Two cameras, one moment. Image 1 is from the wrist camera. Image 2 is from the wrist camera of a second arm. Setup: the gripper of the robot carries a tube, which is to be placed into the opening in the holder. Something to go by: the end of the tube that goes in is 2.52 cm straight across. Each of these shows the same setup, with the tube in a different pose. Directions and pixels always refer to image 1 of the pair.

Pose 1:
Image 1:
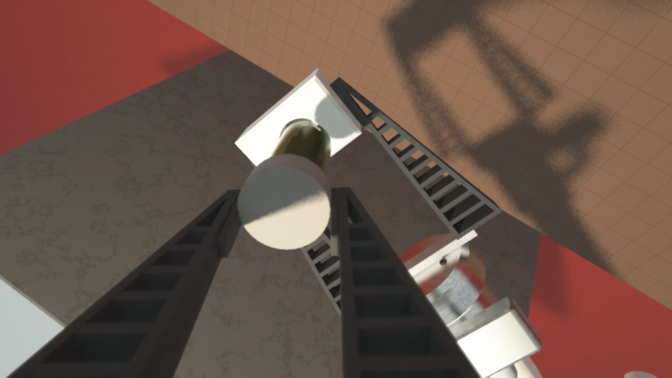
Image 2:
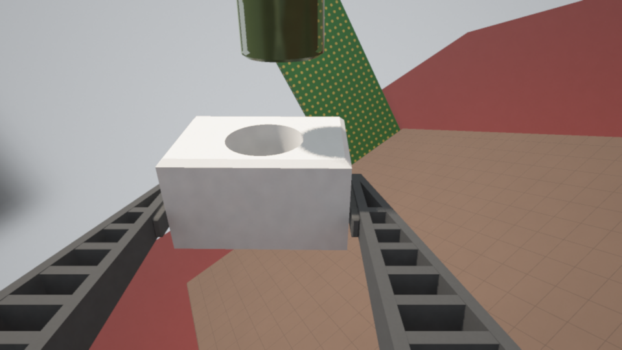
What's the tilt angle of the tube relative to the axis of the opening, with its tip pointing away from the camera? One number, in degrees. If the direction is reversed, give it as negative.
0

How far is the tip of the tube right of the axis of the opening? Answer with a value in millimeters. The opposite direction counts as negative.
2.3
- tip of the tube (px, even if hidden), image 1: (306,145)
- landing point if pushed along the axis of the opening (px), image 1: (310,130)

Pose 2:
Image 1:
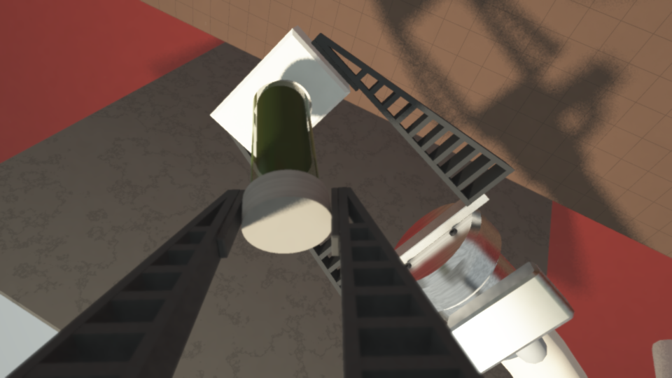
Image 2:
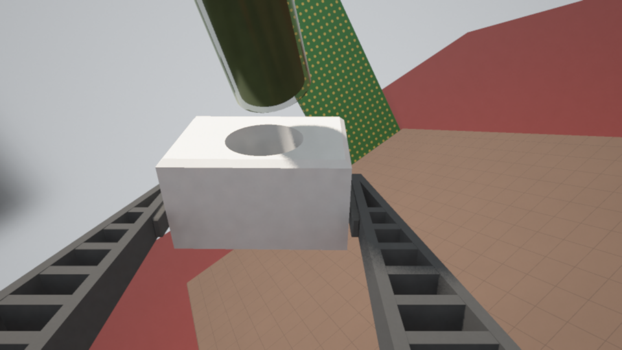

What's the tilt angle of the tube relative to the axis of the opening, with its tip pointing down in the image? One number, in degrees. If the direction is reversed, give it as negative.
-22
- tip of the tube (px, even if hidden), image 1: (280,104)
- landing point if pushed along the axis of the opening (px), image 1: (284,96)

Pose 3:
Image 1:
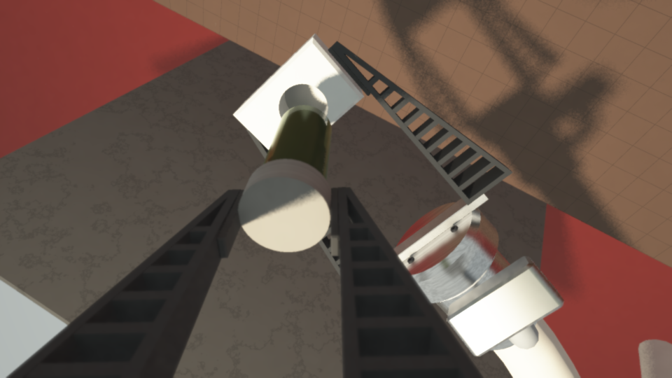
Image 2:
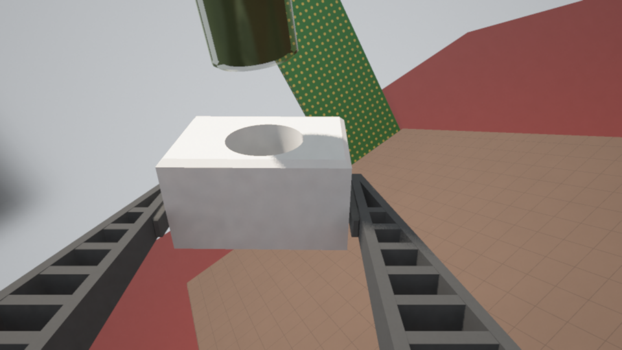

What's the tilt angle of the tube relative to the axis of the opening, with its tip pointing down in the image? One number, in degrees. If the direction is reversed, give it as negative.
-7

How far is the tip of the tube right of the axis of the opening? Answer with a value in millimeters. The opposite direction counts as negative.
2.8
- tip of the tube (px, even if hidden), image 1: (305,129)
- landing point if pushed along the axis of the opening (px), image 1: (308,115)

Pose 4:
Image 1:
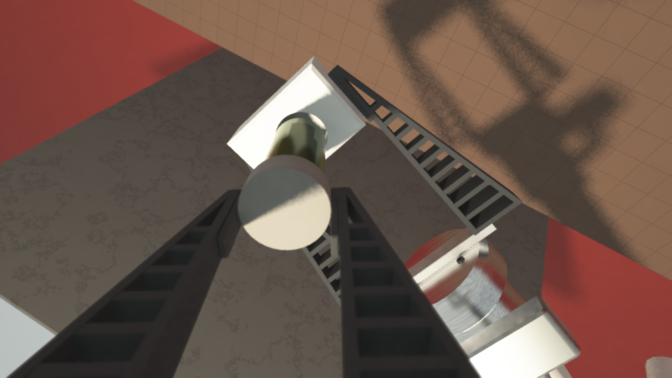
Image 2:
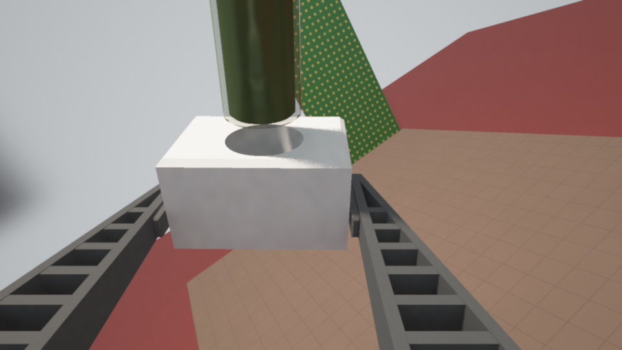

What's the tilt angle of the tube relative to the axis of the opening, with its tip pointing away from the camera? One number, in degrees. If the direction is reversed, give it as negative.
0

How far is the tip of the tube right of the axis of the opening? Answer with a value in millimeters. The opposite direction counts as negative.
0.0
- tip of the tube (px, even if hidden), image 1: (300,142)
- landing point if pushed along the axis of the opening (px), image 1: (301,137)

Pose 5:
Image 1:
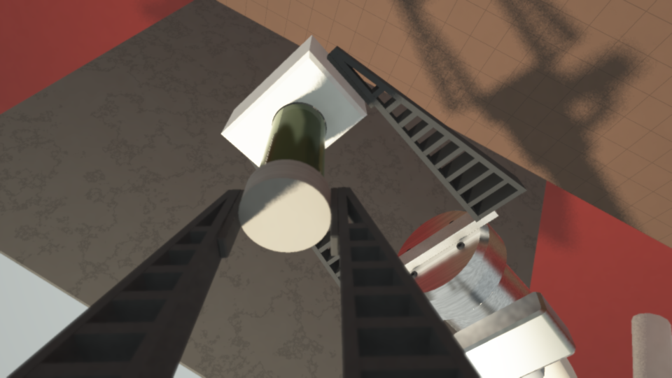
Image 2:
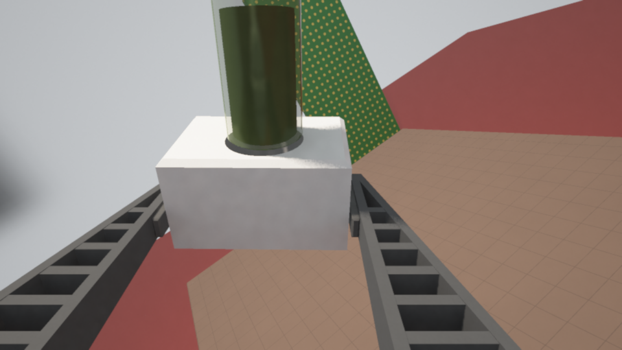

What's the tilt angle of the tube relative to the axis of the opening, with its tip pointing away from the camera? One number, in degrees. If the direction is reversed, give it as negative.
0
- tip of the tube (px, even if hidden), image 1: (299,128)
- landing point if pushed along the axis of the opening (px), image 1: (299,127)

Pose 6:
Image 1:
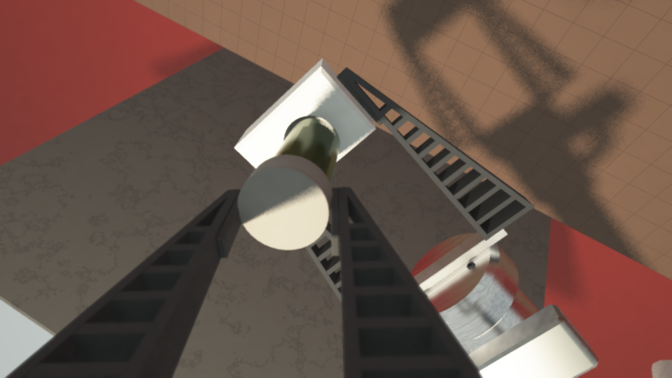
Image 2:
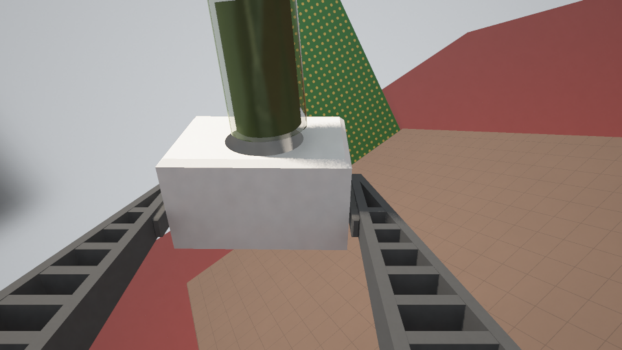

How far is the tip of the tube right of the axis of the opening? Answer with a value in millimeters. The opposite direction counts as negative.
2.2
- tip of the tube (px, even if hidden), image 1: (314,143)
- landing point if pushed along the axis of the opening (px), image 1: (315,140)
